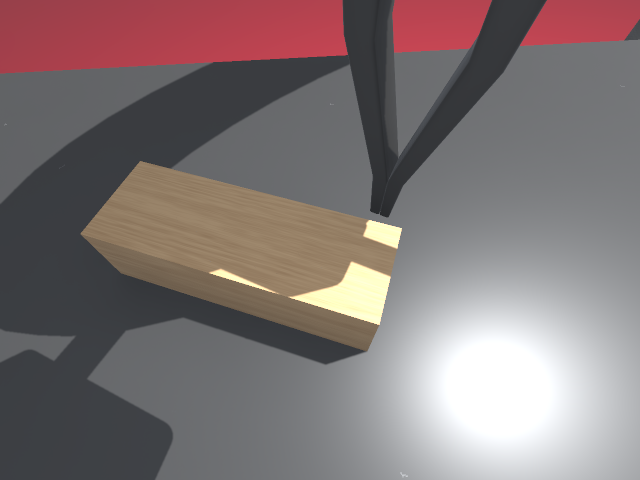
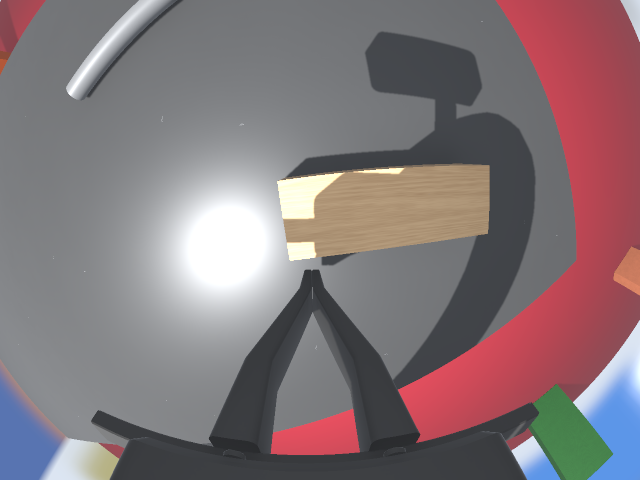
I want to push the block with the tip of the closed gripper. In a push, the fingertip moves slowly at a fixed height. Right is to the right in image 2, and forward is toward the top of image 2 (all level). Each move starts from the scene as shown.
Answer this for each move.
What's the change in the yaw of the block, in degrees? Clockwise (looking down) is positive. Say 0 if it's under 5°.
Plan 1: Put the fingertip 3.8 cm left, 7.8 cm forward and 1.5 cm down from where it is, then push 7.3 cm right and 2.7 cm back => -20
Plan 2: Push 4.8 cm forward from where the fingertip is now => 26
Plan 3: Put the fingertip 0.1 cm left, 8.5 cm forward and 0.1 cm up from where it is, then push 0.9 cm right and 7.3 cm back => -42
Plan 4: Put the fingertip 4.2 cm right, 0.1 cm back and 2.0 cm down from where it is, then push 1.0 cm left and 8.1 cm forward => 46
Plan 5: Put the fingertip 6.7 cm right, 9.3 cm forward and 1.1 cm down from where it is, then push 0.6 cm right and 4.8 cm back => 27
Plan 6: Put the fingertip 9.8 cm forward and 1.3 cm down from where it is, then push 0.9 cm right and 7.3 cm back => -35
